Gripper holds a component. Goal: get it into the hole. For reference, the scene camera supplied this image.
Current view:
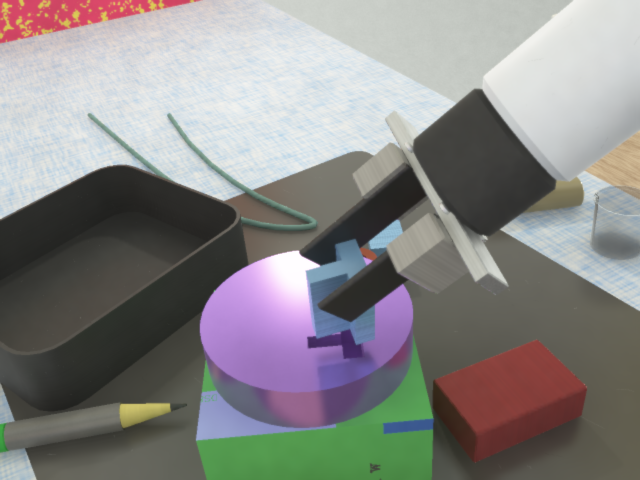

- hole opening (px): (334, 340)
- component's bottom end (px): (340, 324)
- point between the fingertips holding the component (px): (324, 286)
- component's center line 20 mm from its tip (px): (338, 300)
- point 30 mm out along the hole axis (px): (330, 290)
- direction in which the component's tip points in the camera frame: [0.06, 0.63, 0.77]
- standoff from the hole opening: 9.3 mm
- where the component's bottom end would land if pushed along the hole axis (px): (341, 339)
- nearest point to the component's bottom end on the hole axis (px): (333, 325)
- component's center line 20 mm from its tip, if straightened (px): (337, 291)
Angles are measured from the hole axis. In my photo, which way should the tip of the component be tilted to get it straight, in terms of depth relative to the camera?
Toward the camera
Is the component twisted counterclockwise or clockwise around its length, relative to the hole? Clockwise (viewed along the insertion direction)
counterclockwise
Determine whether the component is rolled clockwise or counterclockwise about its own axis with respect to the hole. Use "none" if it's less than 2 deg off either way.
counterclockwise
